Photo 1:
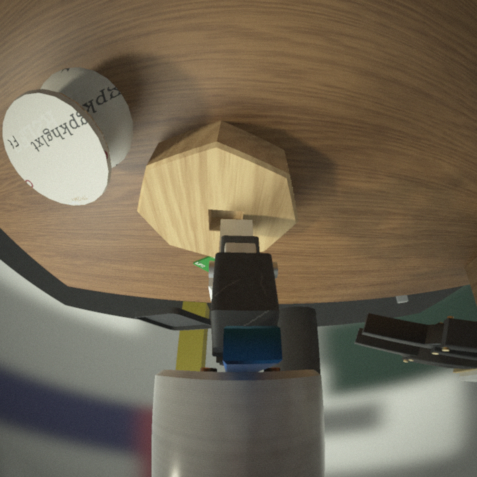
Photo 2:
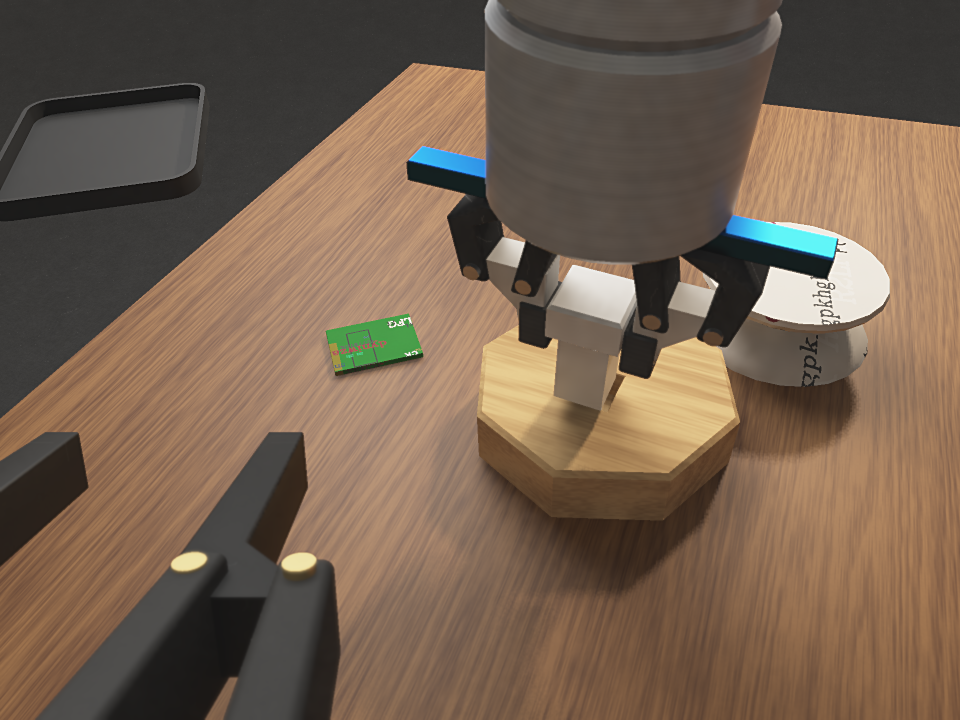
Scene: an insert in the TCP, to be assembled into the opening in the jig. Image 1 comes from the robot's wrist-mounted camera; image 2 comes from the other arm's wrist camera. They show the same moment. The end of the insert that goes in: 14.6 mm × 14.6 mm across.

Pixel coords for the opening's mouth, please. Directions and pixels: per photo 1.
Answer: (225, 221)
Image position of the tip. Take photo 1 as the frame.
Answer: (236, 228)
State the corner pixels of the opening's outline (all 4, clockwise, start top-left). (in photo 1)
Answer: (208, 209), (243, 212), (240, 232), (209, 230)
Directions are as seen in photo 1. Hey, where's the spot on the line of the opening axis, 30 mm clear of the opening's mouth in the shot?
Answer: (221, 277)
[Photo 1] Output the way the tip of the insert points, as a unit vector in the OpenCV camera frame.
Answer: [0.00, -0.80, 0.61]
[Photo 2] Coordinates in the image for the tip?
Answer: (584, 387)
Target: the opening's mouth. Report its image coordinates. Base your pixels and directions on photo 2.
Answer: (590, 385)
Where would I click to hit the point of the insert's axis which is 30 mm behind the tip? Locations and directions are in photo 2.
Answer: (594, 311)
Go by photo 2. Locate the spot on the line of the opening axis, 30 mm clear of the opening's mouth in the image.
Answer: (596, 308)
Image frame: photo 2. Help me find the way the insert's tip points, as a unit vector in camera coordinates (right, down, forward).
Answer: [0.01, 0.71, 0.70]
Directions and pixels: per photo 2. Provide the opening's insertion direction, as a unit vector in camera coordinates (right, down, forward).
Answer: [0.03, 0.74, 0.67]
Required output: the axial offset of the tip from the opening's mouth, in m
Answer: 0.004 m
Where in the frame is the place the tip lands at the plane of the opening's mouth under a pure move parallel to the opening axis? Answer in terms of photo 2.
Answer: (584, 396)
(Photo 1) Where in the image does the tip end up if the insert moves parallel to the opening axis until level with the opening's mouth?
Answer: (236, 222)
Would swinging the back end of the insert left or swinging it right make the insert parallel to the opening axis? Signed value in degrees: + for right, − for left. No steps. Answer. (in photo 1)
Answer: -2
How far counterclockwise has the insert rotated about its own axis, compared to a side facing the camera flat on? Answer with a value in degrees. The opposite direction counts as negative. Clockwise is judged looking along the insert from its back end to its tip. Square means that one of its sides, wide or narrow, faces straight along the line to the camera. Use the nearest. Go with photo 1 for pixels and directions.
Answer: -2
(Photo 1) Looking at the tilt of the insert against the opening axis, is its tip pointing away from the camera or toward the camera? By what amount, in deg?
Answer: Away, 2 degrees
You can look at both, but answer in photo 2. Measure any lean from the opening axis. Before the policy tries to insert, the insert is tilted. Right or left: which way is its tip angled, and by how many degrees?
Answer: Left, 2 degrees
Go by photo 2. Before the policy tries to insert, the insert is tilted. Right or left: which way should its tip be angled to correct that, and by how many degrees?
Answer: Right, 2 degrees
